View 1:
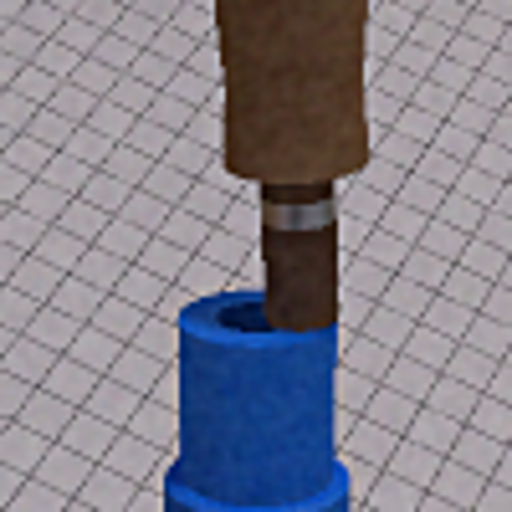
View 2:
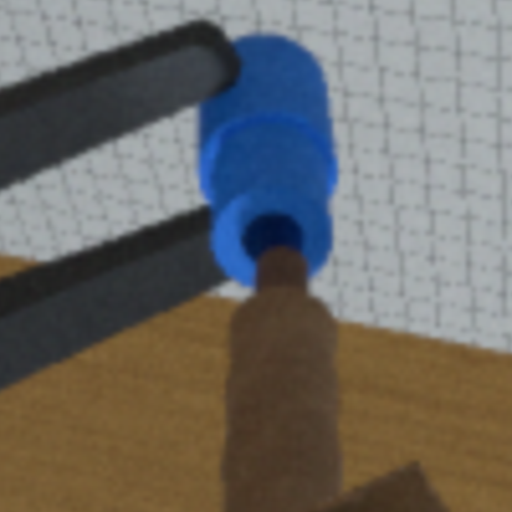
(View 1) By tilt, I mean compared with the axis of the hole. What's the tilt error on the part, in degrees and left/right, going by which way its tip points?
2.7° right
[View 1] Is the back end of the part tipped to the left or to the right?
left
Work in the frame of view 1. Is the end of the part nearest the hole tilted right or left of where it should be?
right
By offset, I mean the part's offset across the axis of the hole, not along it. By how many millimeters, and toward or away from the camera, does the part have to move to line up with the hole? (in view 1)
1 mm away from the camera.
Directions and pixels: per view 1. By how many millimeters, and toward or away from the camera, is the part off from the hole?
1 mm toward the camera.
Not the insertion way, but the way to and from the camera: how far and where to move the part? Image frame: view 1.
1 mm farther from the camera
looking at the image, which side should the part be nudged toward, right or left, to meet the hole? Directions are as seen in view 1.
left
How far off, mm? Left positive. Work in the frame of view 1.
-4 mm
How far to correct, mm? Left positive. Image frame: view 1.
4 mm
